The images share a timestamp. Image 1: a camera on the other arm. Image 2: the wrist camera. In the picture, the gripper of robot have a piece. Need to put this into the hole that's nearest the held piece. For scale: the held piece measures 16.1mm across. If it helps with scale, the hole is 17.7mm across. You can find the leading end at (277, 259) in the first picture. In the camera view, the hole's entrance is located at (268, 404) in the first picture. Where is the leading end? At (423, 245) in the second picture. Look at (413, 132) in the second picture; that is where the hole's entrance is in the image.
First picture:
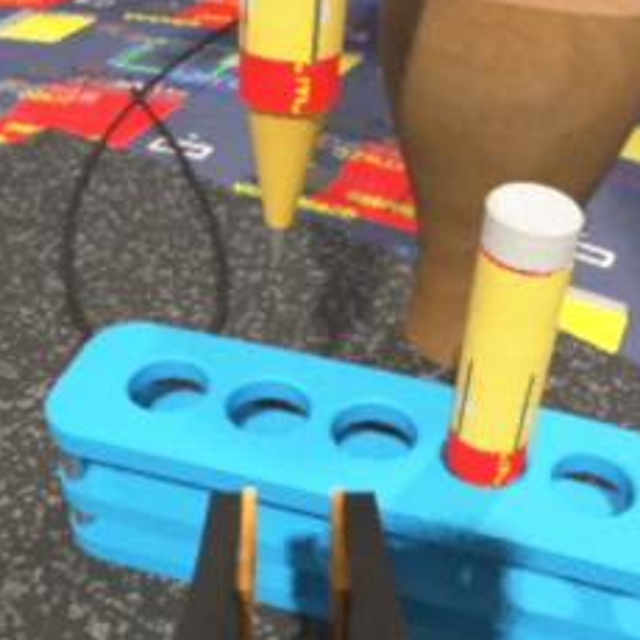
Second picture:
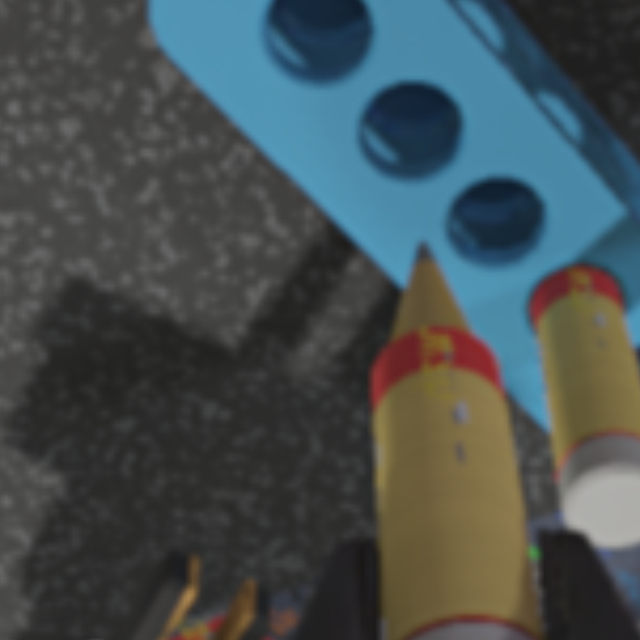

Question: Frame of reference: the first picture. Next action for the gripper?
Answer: Tilt the piece's tail end 3° left, pivoting on its leading end. Shift the piece 2 mm left and 1 mm away from the camera. Then push it straight in.
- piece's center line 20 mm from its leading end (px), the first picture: (282, 162)
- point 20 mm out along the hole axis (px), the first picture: (267, 327)
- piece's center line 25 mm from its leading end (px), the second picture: (433, 342)
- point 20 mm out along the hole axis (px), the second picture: (414, 186)
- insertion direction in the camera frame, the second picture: [-0.01, -0.60, 0.80]
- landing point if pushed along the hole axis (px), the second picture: (419, 139)
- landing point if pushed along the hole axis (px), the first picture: (276, 406)
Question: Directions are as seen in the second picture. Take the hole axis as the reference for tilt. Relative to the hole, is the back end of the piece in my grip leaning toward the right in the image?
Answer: Yes
